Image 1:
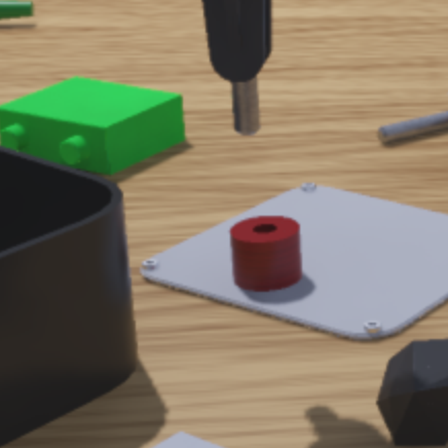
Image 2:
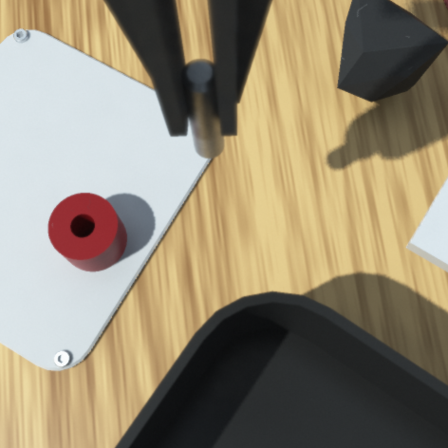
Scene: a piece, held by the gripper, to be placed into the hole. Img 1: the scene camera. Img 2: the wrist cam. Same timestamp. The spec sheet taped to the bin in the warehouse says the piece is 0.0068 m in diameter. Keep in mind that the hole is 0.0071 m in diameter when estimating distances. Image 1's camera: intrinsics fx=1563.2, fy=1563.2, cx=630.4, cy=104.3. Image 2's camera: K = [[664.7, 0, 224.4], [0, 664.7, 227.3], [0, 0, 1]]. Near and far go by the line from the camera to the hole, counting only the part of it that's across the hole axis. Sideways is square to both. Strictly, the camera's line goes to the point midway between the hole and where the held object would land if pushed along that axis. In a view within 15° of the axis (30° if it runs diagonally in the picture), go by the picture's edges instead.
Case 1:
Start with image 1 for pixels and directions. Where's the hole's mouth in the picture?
(264, 228)

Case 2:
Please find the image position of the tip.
(247, 132)

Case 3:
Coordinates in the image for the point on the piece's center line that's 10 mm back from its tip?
(245, 96)

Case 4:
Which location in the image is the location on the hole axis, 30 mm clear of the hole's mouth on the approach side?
(258, 132)

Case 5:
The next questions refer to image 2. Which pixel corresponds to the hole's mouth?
(82, 225)

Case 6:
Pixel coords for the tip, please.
(209, 146)

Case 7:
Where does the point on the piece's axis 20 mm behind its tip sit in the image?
(204, 105)

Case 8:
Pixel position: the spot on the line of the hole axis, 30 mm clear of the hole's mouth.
(53, 191)

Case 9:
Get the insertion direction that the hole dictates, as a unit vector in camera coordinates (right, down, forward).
[0.03, 0.28, 0.96]

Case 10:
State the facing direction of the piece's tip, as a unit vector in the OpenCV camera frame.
[0.03, 0.28, 0.96]

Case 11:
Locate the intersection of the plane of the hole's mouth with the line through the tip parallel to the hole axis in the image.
(218, 206)

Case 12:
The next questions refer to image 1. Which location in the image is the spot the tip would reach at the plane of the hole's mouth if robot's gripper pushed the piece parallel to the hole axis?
(257, 285)
